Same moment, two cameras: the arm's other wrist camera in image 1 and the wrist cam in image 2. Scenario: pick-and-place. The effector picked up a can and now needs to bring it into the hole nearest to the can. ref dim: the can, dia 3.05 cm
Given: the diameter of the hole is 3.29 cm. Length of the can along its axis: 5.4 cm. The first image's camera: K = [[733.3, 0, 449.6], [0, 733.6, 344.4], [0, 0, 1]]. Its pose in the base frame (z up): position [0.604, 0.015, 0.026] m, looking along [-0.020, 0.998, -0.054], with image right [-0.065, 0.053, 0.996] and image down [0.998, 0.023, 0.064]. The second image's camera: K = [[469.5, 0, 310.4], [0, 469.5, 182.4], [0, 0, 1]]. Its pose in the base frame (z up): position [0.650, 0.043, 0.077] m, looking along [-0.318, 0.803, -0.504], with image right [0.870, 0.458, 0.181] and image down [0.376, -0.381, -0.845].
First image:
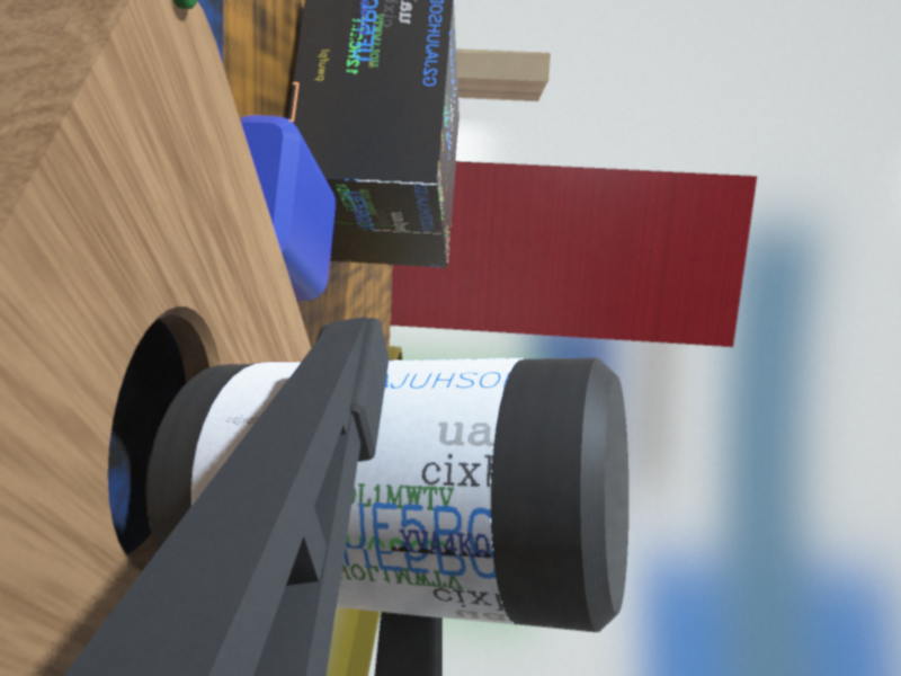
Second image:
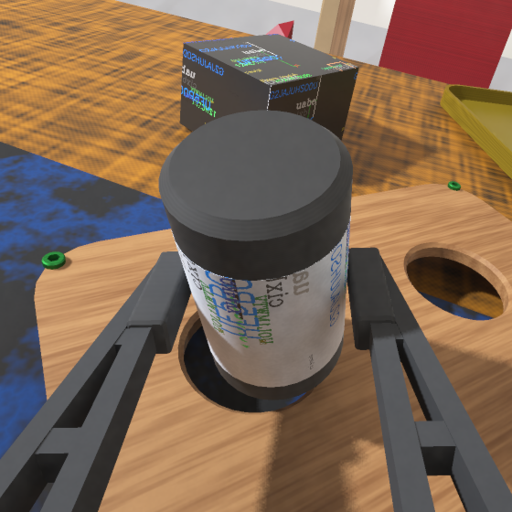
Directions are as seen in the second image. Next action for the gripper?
Swing the can's tail end 10° right and 13° away from the camera, pivoting on its leading end. Move the can 5 mm left and 1 mm away from the camera. Then guide it straight in.
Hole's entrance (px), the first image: [175, 436]
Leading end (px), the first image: [214, 475]
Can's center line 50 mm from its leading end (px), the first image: [580, 489]
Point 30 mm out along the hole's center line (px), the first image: [394, 452]
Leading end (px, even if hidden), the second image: [278, 337]
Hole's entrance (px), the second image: [254, 345]
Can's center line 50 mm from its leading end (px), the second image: [258, 178]
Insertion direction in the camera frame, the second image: [-0.18, 0.84, 0.50]
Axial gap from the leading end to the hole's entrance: 5 mm
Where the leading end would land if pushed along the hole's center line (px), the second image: [275, 352]
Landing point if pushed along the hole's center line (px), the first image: [177, 472]
